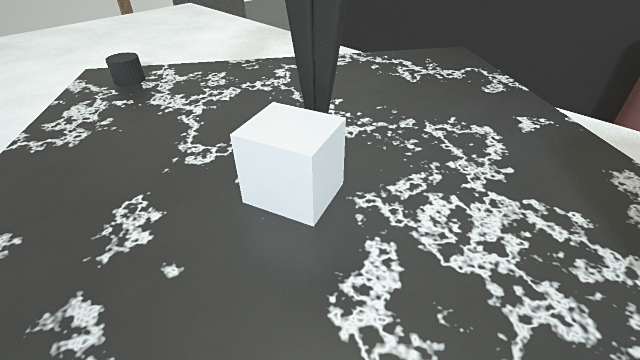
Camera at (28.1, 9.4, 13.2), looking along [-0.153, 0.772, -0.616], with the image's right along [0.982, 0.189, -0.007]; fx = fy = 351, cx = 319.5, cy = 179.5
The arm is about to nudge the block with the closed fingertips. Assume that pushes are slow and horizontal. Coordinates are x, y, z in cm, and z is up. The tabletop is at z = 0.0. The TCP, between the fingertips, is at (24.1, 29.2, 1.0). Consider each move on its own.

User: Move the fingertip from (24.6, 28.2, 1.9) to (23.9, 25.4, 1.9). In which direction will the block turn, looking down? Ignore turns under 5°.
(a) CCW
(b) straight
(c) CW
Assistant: b

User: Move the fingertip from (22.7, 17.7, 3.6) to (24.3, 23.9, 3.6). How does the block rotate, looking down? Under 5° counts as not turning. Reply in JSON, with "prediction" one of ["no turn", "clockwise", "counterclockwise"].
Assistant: {"prediction": "counterclockwise"}

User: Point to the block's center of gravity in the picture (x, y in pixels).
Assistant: (292, 161)

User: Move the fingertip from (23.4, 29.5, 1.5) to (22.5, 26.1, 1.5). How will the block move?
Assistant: It slides, and turns counterclockwise by about 10° (seen from above).

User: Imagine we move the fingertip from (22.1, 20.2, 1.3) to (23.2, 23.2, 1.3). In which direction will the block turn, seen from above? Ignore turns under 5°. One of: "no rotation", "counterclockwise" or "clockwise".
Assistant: no rotation
